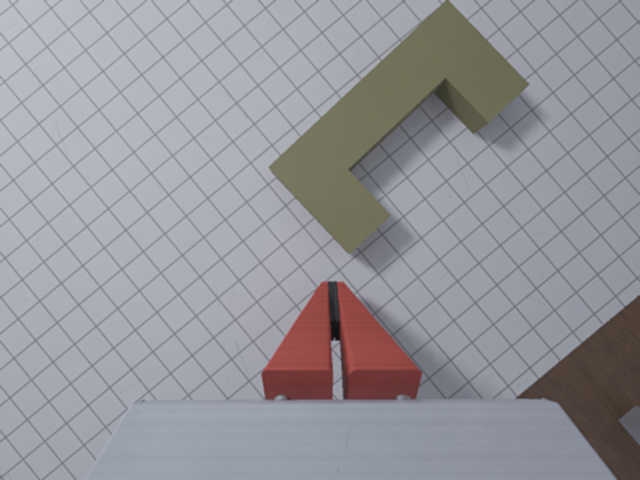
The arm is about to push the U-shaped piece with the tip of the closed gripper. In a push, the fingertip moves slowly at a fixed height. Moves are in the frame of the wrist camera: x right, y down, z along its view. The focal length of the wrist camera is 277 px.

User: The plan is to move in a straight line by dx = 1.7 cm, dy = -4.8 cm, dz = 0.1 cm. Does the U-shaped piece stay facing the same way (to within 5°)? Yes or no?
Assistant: Yes

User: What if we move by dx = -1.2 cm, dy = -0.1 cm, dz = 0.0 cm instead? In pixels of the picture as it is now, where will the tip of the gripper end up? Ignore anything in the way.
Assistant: [309, 287]

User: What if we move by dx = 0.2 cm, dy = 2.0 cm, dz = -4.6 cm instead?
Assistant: [342, 366]
